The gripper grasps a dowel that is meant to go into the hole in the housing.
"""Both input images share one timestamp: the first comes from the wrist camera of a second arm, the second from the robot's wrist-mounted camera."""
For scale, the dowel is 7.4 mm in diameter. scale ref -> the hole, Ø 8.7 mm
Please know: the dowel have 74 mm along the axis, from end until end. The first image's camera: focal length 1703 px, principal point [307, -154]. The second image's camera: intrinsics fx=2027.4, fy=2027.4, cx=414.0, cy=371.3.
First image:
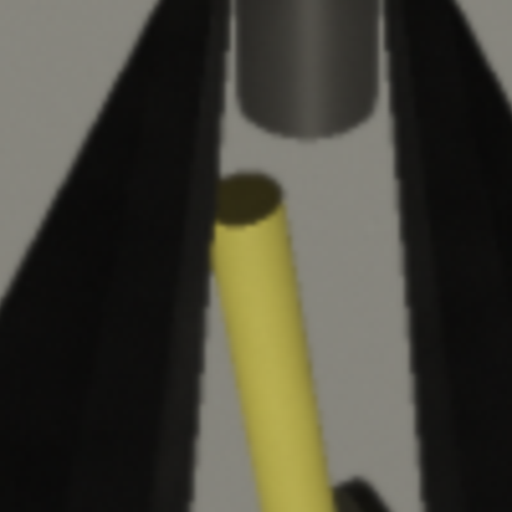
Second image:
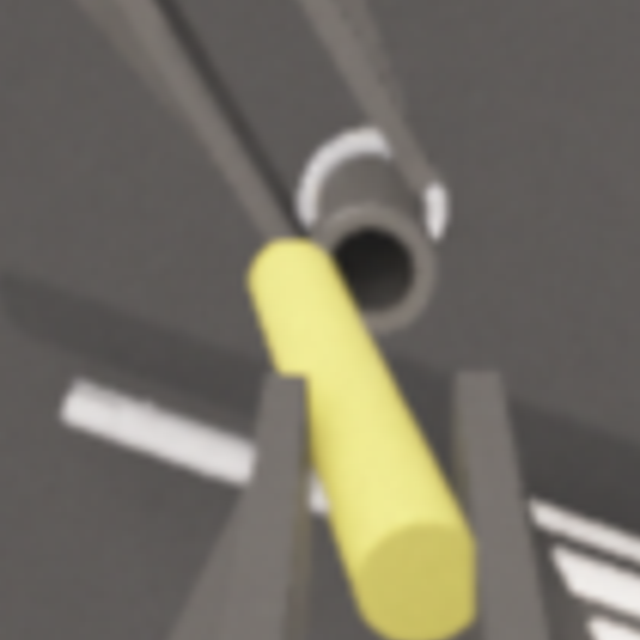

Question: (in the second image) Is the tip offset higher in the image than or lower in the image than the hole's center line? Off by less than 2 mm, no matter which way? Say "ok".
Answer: ok
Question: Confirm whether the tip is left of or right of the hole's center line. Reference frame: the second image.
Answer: Left
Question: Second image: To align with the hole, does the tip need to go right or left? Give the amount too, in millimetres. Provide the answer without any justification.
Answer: Right, 7.0 mm
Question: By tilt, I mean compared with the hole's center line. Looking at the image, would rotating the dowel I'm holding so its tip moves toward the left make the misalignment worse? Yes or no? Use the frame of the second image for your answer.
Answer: Yes
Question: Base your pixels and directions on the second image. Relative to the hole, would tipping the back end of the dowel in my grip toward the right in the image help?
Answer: No
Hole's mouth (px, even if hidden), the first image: [307, 101]
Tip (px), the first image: [242, 198]
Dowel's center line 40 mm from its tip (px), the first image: [296, 504]
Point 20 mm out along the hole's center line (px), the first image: [307, 281]
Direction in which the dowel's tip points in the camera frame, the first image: [-0.12, -0.86, -0.49]
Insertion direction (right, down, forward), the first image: [0.00, -0.91, -0.42]
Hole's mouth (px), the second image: [370, 270]
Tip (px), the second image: [293, 281]
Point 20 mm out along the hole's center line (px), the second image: [369, 322]
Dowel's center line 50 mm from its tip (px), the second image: [365, 450]
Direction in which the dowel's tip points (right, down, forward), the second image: [-0.15, -0.27, 0.95]
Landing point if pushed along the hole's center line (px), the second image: [296, 263]
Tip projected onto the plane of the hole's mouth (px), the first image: [241, 128]
